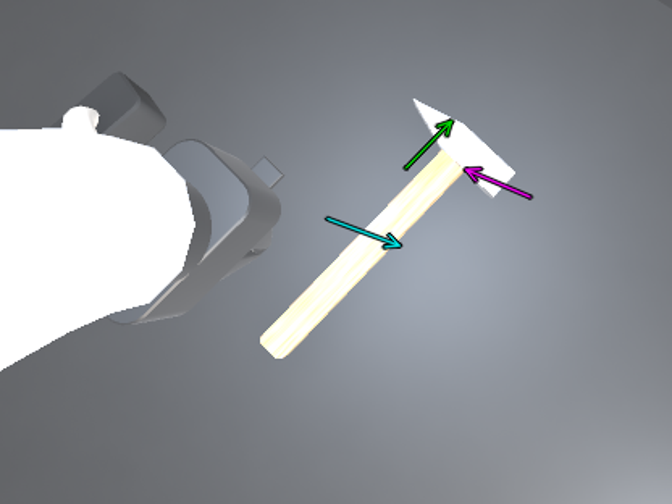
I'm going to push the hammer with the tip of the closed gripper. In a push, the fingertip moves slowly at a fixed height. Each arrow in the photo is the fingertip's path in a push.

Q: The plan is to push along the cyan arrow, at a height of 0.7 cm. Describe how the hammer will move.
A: It slides, and turns counterclockwise by about 25° (seen from above).
